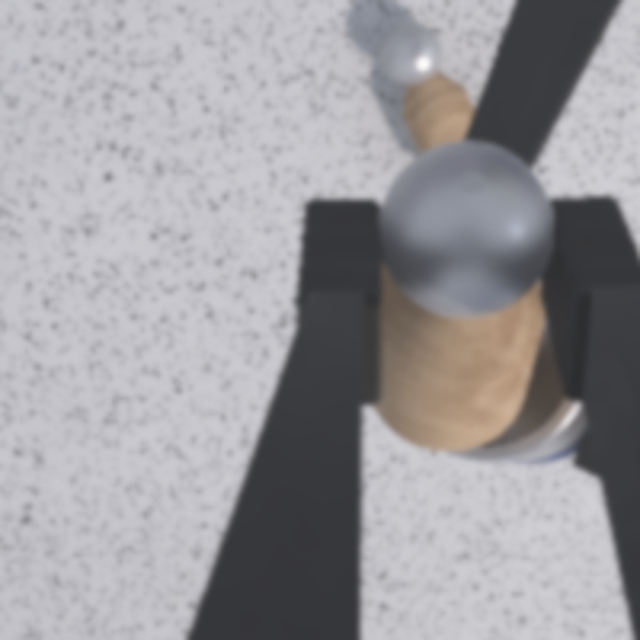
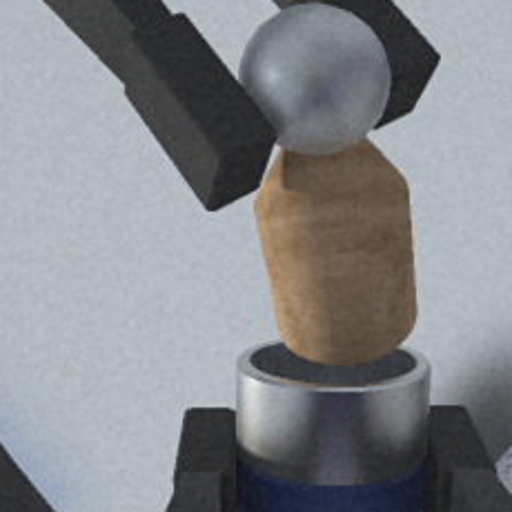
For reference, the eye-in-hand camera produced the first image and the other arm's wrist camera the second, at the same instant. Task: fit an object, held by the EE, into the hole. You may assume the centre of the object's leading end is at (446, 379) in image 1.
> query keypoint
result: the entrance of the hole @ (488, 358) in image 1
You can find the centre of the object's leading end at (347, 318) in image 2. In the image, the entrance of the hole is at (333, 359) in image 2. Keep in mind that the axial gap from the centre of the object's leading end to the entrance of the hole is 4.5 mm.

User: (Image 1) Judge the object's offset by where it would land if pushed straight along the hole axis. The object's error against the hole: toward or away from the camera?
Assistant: Away
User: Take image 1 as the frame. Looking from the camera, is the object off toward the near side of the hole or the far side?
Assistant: Far side
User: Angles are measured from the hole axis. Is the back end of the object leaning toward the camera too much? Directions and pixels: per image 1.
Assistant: Yes
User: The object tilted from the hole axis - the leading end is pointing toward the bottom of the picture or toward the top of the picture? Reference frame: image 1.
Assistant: Down
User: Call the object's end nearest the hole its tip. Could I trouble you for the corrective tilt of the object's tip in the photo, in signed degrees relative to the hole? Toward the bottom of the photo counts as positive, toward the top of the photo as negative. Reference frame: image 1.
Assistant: -25°
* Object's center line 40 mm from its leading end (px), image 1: (469, 205)
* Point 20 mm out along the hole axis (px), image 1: (434, 342)
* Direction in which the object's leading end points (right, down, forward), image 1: [0.03, 0.61, 0.79]
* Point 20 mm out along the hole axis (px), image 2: (336, 206)
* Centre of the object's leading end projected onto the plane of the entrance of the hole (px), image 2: (346, 350)
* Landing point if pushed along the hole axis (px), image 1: (458, 382)
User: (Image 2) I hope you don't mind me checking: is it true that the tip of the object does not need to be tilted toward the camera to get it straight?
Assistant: No
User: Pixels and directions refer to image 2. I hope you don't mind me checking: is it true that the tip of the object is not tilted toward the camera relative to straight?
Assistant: Yes
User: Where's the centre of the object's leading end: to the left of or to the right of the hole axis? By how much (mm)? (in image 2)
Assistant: Right, 1.7 mm
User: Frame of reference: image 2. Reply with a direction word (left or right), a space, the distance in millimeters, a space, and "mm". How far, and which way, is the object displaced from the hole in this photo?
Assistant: right 1.7 mm
